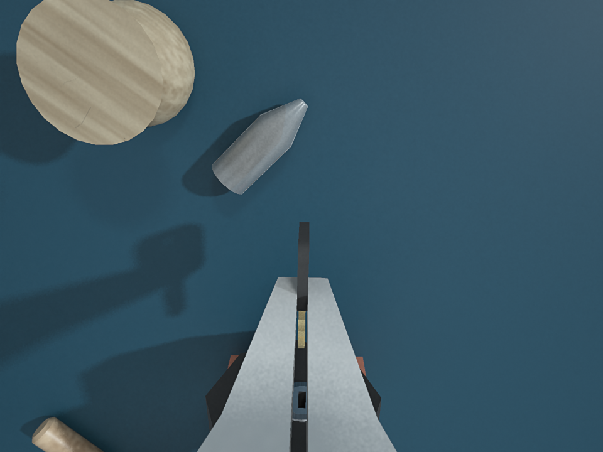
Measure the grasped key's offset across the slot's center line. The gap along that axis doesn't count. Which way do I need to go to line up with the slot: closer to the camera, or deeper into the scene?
Closer to the camera.
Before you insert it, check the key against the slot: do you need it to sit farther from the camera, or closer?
Closer
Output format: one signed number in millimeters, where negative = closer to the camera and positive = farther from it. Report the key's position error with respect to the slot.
0.8
